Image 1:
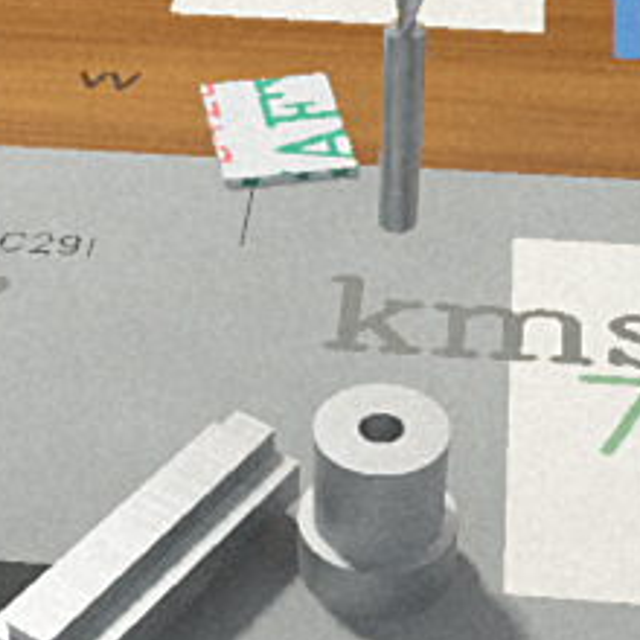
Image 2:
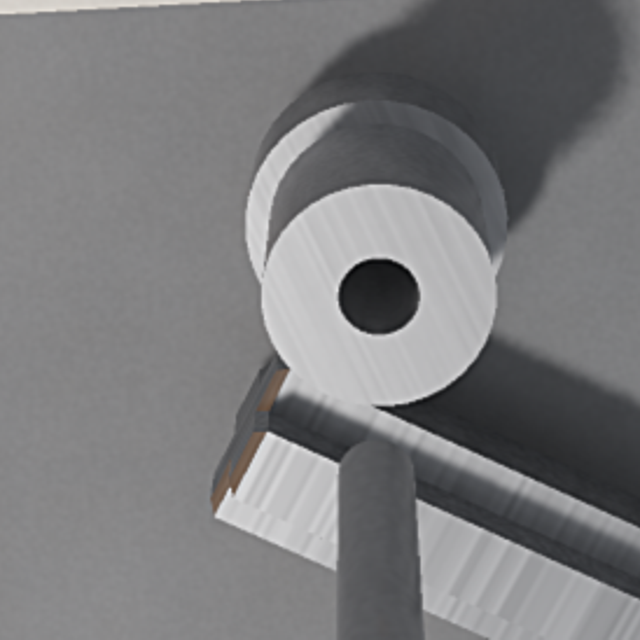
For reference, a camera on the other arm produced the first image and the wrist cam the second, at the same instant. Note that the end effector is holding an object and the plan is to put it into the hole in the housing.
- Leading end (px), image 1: (397, 225)
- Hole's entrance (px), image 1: (381, 428)
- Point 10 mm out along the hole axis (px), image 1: (383, 371)
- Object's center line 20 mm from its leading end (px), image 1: (403, 85)
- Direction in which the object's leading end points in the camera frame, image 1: [0.02, 0.76, 0.66]
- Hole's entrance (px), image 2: (379, 296)
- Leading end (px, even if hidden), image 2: (376, 471)
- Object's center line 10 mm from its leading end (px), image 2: (378, 546)
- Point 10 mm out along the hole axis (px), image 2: (380, 345)
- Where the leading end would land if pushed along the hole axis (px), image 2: (371, 285)
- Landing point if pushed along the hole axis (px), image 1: (389, 426)

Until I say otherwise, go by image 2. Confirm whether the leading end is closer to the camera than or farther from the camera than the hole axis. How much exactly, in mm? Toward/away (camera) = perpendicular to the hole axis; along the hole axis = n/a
1.0 mm closer

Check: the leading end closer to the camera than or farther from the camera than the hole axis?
Closer

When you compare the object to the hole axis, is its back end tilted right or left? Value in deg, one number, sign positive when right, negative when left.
0.0

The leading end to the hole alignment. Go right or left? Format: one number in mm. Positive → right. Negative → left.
0.6

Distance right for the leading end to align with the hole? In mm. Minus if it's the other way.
0.6

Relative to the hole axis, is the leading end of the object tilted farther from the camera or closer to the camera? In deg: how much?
0.0 deg

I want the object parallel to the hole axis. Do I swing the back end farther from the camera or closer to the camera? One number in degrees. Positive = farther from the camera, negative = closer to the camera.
0.0
